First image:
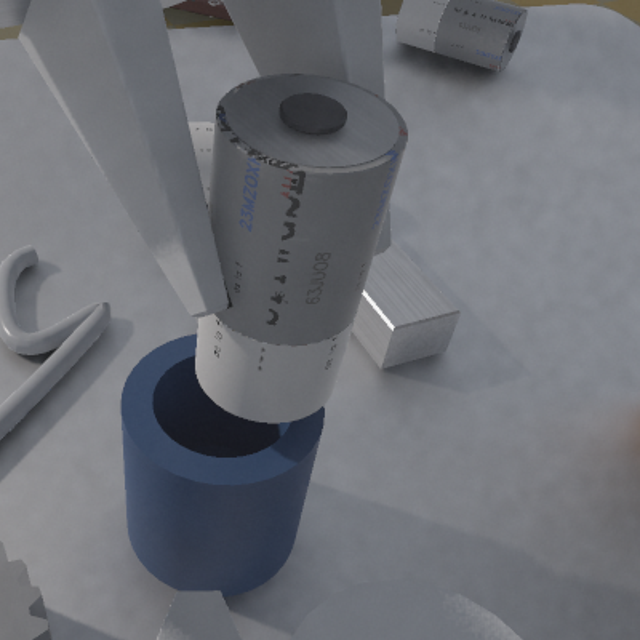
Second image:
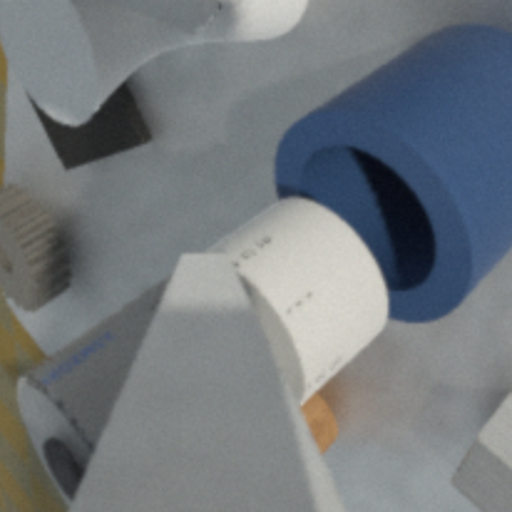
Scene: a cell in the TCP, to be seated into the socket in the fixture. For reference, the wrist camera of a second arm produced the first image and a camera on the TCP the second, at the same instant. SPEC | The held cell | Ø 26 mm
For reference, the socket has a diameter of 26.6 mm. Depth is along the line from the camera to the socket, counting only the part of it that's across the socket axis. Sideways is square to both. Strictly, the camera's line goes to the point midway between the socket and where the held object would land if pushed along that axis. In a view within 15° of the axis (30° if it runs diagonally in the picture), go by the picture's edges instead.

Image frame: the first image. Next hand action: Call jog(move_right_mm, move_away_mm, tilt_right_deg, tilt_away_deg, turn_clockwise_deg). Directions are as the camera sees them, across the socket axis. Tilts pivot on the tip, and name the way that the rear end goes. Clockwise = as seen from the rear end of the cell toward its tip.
jog(-7.1, -3.0, -1, 2, 0)
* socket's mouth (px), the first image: (222, 401)
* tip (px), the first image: (265, 369)
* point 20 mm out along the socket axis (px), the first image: (230, 322)
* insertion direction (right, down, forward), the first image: [-0.04, 0.68, 0.73]
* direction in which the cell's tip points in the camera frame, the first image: [-0.06, 0.66, 0.75]
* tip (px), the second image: (323, 268)
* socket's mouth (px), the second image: (363, 218)
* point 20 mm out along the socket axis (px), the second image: (283, 285)
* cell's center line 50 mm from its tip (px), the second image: (70, 468)
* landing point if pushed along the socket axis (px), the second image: (349, 246)
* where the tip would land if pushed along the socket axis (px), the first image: (261, 394)
